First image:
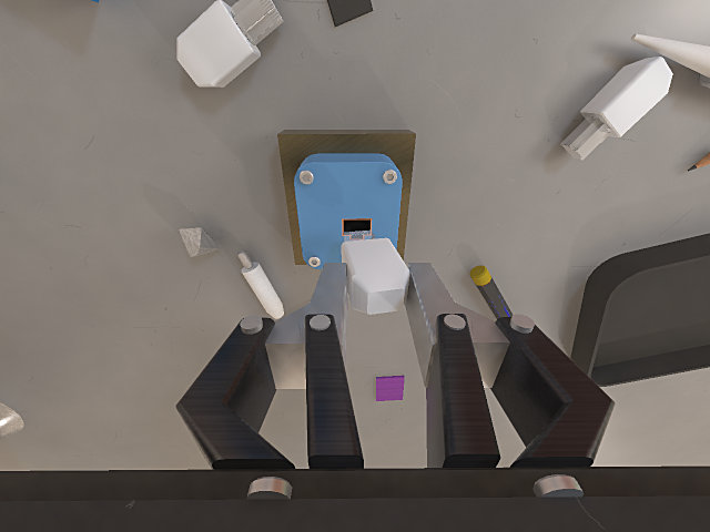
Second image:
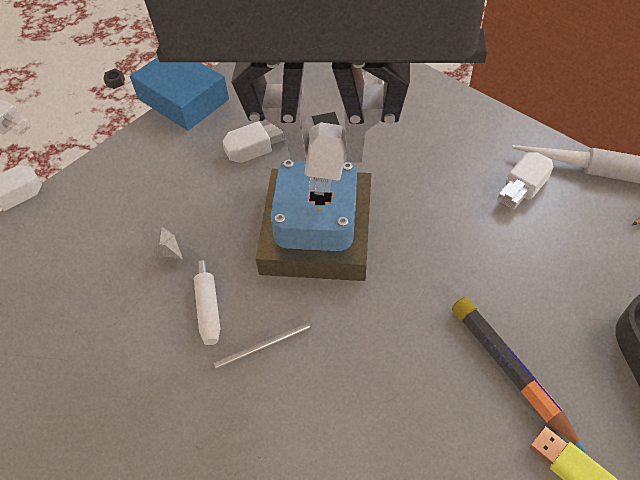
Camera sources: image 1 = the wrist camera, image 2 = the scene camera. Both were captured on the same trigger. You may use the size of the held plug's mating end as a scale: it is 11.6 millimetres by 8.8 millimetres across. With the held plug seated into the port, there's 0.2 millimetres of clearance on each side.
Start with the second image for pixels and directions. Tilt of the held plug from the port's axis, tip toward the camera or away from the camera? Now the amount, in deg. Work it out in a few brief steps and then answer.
Tip at [319, 186]
30 mm back along its center line: [327, 148]
If it were straight, that would be at [317, 147]
The difference has a component of 1.4 px toward the camera
At about 1.48 px/mm, that's 1.4 / 1.48 = 0.9 mm
Its tail end leans asin(0.9 / 30) = 2° that way, so its tip points away from the camera
=> 2° away

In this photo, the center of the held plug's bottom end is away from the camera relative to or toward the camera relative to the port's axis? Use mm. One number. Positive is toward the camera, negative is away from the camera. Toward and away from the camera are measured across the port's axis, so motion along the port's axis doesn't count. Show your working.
The second image: tip at [319, 186], port at [320, 196]
The first image: tip at [357, 238], port at [356, 227]
Let g be the gap along the axis, d the offset away from the second image's camera, and s the offset to the right in the second image
s ≈ -0.1 mm
In the second image it looks 5.3 mm out along the axis: 0.64 g + 0.77 d = 5.3
In the first image it looks 4.5 mm out along the axis: 0.4 g - 0.91 d - 0.04 s = 4.5
Solving: g = 9.3 mm, d = -0.9 mm
=> +0.9
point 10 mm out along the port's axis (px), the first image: [357, 236]
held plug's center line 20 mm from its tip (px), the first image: [368, 262]
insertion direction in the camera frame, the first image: [-0.04, -0.53, 0.85]
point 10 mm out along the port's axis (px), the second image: [319, 184]
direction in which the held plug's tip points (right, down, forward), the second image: [-0.12, 0.55, 0.83]
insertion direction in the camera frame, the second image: [0.03, 0.57, 0.82]
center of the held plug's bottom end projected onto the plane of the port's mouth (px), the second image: [320, 198]
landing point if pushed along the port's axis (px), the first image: [357, 229]

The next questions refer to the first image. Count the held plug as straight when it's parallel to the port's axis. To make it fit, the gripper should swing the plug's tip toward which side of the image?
Right
